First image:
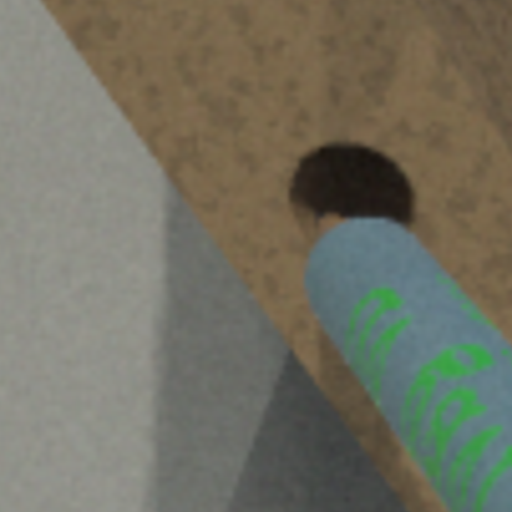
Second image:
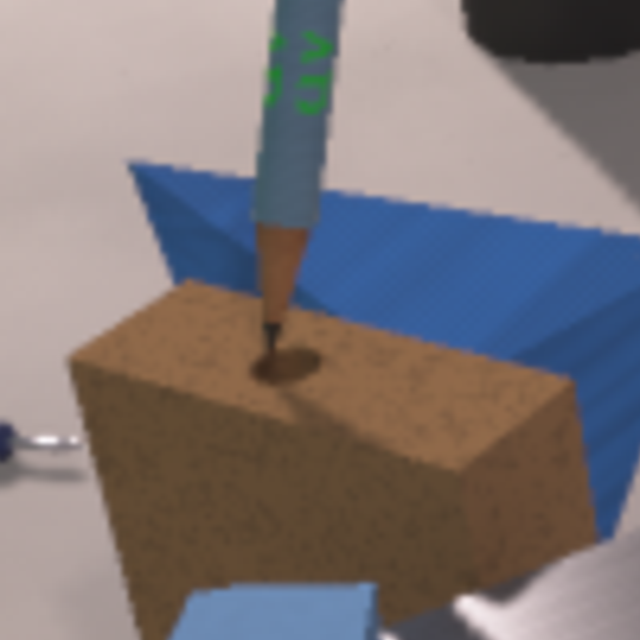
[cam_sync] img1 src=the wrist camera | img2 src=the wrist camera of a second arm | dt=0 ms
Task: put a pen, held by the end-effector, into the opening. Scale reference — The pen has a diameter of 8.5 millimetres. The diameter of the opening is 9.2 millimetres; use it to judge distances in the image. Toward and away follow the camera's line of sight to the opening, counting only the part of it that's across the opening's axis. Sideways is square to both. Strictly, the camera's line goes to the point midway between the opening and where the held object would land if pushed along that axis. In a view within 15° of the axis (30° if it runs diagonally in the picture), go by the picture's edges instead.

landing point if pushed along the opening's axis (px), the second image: [272, 370]
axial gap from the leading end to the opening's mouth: 2 mm
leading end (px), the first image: [320, 218]
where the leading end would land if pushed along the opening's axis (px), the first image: [325, 205]
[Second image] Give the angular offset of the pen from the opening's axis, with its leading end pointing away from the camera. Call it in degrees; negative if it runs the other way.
-14.4
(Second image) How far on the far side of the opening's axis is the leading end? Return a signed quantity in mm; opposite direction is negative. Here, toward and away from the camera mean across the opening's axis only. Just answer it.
-1
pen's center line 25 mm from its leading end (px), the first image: [390, 308]
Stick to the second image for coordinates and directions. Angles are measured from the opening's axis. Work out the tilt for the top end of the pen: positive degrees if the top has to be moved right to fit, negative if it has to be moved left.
-17.8°
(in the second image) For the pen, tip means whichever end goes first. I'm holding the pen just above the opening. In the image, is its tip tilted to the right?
No
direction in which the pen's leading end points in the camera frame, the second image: [-0.14, 0.97, 0.20]
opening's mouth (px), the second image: [286, 365]
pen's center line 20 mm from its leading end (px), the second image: [286, 202]
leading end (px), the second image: [269, 354]
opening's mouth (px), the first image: [351, 204]
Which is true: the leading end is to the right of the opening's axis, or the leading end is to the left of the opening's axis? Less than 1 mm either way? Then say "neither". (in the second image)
left
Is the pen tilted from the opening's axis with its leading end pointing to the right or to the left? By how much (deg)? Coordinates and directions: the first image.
left, 14.6 degrees
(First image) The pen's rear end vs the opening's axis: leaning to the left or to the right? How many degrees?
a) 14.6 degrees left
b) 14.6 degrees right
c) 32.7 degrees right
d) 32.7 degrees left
b
